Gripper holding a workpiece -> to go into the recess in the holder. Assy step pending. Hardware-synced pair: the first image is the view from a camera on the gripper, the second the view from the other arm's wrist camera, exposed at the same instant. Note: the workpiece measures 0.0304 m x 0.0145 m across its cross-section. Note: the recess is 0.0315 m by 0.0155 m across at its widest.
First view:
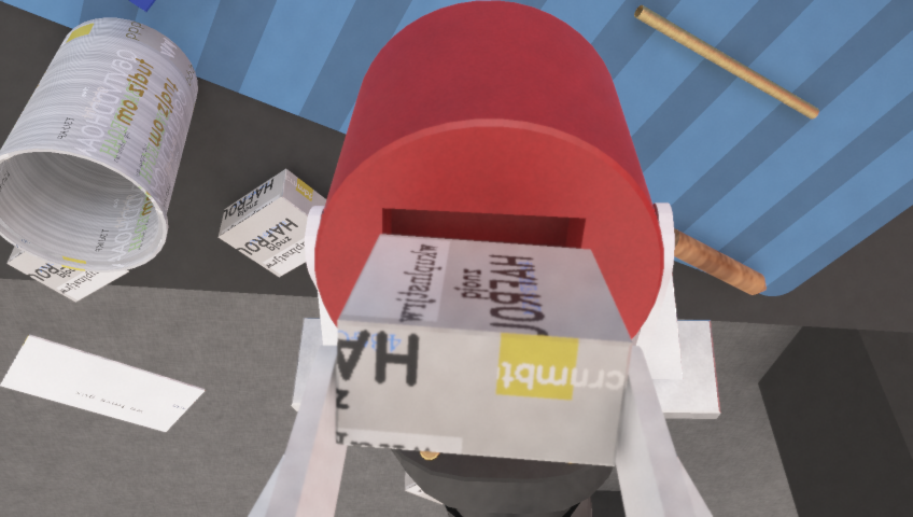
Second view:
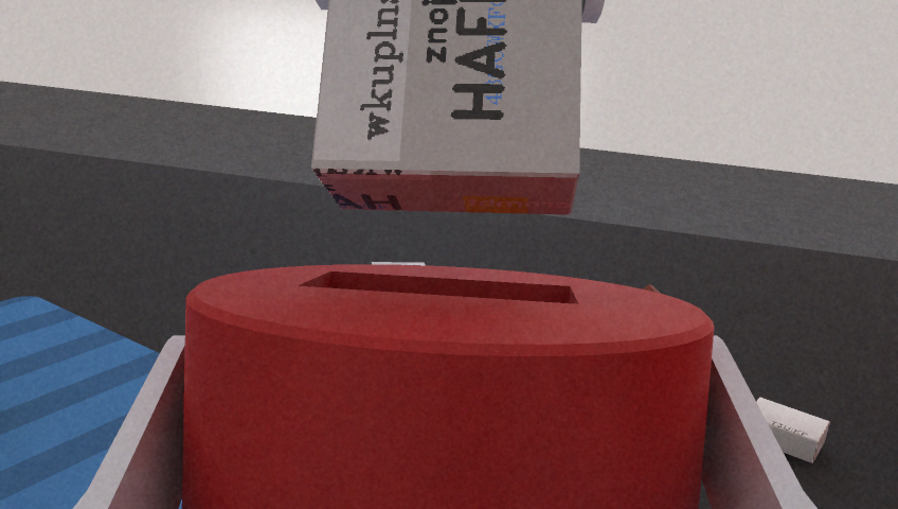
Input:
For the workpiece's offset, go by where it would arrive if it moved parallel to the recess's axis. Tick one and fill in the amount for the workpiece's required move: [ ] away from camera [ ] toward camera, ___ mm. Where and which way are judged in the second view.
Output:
Toward camera, 2 mm
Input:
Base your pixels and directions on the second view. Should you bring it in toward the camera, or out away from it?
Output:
In toward the camera
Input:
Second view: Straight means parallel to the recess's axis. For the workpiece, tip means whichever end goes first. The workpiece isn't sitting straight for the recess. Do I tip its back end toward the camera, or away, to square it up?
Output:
Toward
